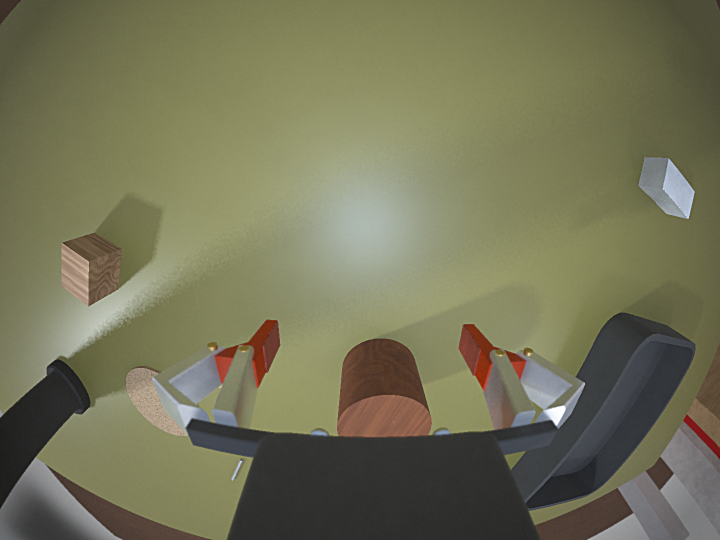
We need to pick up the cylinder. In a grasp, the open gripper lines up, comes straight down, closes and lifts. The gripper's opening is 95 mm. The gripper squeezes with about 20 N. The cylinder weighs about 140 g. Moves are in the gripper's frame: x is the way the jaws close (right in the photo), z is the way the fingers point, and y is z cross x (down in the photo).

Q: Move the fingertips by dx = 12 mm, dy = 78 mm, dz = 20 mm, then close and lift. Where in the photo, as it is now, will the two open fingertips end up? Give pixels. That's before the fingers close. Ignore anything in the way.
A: (314, 415) and (447, 415)

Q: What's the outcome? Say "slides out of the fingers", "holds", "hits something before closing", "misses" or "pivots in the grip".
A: holds

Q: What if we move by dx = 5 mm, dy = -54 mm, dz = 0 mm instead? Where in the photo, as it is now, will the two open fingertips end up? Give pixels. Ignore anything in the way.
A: (282, 228) and (484, 235)

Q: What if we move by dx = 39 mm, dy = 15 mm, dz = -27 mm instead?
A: (353, 393) and (538, 383)

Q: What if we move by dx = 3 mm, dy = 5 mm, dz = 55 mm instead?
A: (304, 301) and (440, 304)

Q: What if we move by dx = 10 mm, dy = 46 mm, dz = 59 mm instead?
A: (315, 348) and (439, 350)

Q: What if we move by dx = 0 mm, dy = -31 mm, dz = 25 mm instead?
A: (286, 261) and (454, 266)

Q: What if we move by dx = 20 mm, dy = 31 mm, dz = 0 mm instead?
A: (318, 382) and (481, 380)

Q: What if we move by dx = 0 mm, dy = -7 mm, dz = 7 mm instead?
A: (281, 315) and (458, 319)

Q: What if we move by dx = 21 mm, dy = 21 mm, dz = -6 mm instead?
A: (318, 374) and (490, 372)
